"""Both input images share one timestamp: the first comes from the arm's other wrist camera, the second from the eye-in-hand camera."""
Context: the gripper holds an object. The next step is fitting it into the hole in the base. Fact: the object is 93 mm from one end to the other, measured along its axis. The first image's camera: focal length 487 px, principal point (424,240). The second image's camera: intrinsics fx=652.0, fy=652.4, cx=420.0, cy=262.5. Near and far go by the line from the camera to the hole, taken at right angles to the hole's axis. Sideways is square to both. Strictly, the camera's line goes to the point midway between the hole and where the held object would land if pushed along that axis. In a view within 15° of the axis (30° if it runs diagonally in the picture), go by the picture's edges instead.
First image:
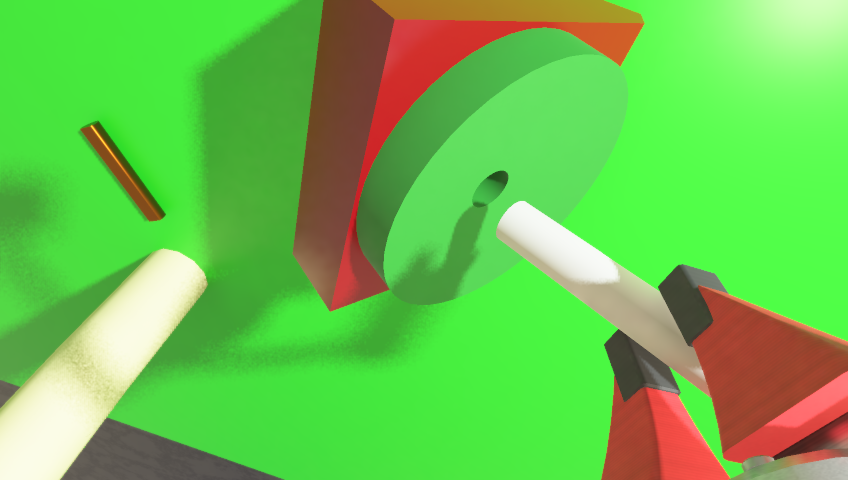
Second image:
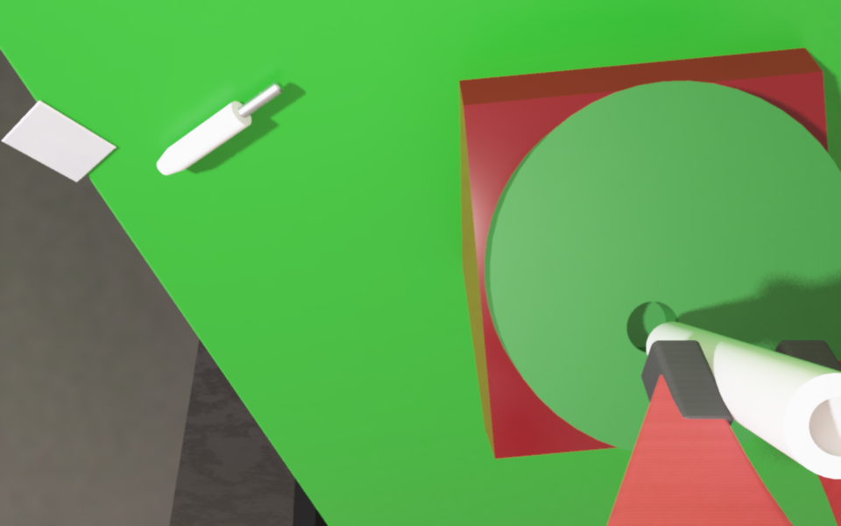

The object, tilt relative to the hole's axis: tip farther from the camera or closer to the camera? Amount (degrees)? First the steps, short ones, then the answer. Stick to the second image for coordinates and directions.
Tip at (673,348)
50 mm back along its center line: (734,377)
If it were straight, that would be at (769,391)
The difference has a component of 35.6 px closer to the camera
At about 4.88 px/mm, that's 35.6 / 4.88 = 7.3 mm
Its rear end leans asin(7.3 / 50) = 8° that way, so its tip points farther from the camera
Answer: 8° farther
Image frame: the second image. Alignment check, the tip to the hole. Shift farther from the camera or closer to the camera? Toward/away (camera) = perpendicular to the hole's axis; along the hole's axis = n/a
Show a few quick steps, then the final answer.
The second image: tip at (673,348), hole at (652,327)
The first image: tip at (511,220), hole at (490,189)
Let g be the gap along the axis, d the offset away from the second image's camera, and s the offset downward in the second image
s ≈ 3.1 mm
In the second image it looks 7.1 mm out along the axis: 0.36 g + 0.93 d - 0.02 s = 7.1
In the first image it looks 11.9 mm out along the axis: 0.88 g + 0.08 d - 0.46 s = 11.9
Solving: g = 15.0 mm, d = 1.9 mm
Answer: closer
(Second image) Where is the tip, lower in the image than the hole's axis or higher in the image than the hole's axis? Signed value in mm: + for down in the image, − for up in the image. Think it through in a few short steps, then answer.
Tip at (673,348), hole at (652,327)
Gap along the axis ≈ 15.0 mm
Pushed straight in, it lands at (654,339)
Its miss has a component of 10.3 px down in the image
Scale that way ≈ 3.31 px/mm
Offset = 10.3 / 3.31 = 3.1 mm
Answer: 3.1
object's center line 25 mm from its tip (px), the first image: (574,265)
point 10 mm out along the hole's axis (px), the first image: (509,207)
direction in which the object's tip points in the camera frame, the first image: [-0.65, -0.55, 0.53]
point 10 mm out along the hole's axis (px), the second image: (665,332)
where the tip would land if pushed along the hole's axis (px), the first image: (482,191)
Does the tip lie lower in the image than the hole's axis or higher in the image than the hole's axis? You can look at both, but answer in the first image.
lower
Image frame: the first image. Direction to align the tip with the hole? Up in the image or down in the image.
up
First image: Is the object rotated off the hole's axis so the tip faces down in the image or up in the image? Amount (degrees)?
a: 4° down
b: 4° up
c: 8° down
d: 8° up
c
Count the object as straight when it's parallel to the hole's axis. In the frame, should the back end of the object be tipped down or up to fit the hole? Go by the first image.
down
